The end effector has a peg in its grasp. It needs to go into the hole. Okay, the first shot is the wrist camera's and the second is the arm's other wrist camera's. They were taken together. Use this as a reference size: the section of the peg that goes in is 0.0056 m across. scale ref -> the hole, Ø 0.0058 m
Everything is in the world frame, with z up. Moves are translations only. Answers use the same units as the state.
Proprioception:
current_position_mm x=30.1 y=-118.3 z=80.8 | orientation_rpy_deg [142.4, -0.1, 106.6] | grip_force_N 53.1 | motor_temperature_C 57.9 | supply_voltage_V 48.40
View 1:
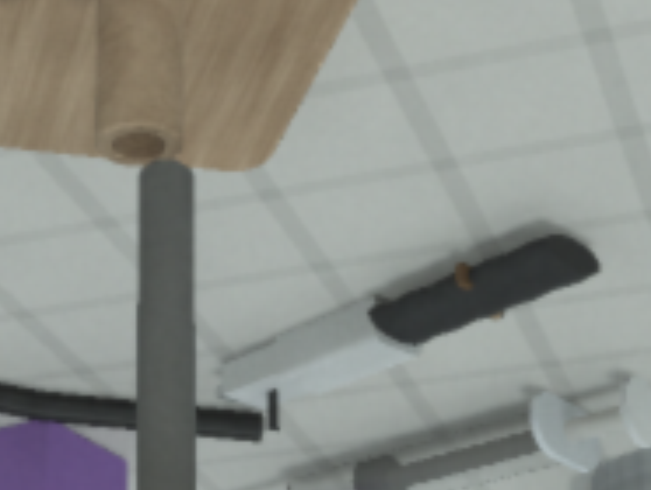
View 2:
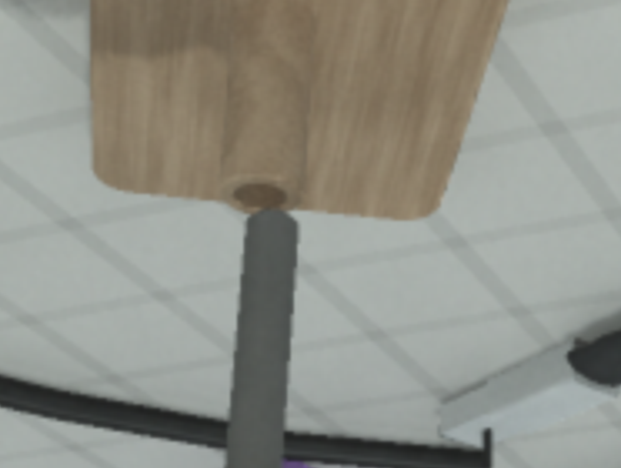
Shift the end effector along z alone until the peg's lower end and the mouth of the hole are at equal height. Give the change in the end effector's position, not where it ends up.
x=0.0 y=0.0 z=-6.9
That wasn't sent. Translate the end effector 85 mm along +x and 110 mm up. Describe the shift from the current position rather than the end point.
x=85.0 y=0.0 z=110.0
